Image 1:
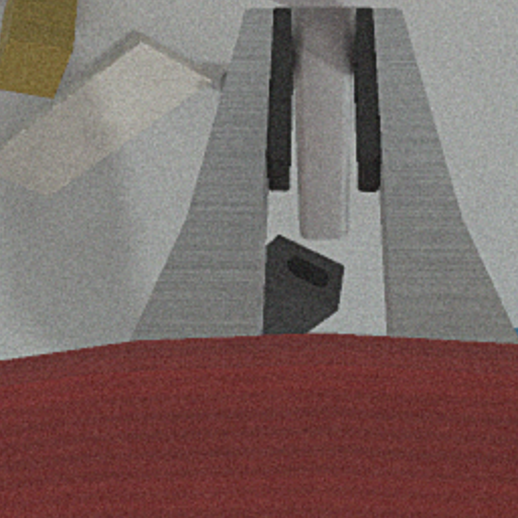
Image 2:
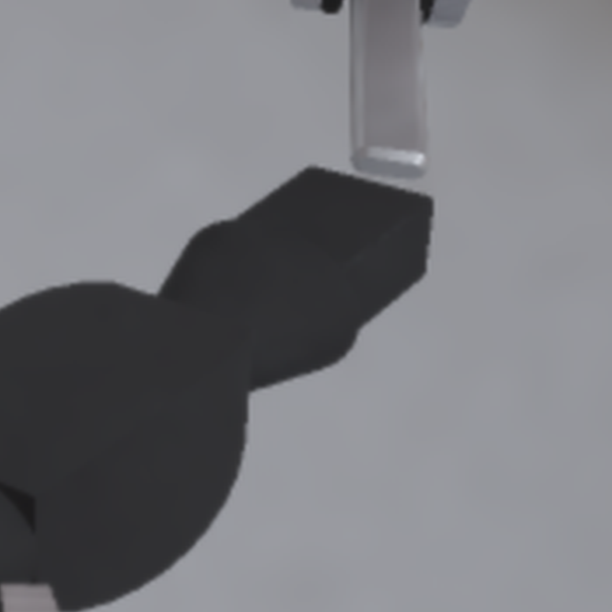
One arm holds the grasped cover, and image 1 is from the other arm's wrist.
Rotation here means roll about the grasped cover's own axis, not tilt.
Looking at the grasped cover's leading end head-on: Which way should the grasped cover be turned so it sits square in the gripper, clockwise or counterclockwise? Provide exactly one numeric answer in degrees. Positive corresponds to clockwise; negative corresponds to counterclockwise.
-9
